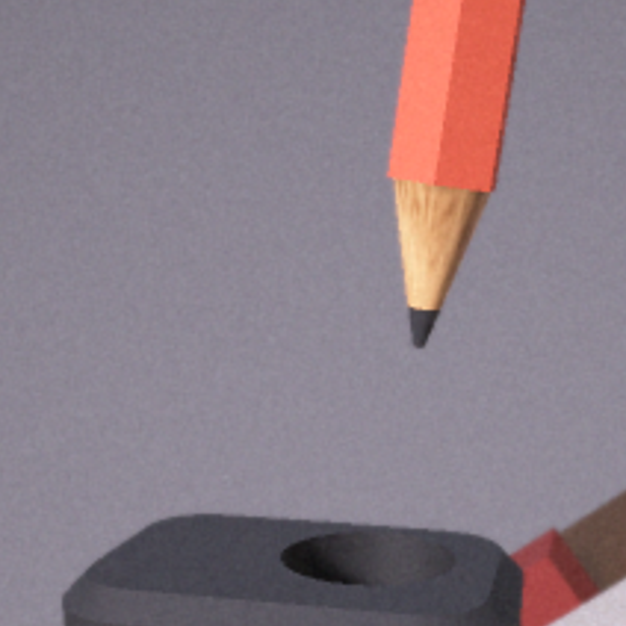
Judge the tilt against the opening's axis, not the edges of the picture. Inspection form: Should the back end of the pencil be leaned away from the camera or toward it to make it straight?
The back end should be leaned 6.6° away from the camera.
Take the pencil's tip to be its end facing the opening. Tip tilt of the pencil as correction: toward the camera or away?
As correction, the tip should be tilted 6.6° toward the camera.
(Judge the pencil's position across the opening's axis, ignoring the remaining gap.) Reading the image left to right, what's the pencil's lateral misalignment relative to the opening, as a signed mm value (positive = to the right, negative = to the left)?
+4 mm
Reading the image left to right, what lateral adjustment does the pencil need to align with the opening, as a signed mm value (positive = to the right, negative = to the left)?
-4 mm
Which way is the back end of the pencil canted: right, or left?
It's canted right.
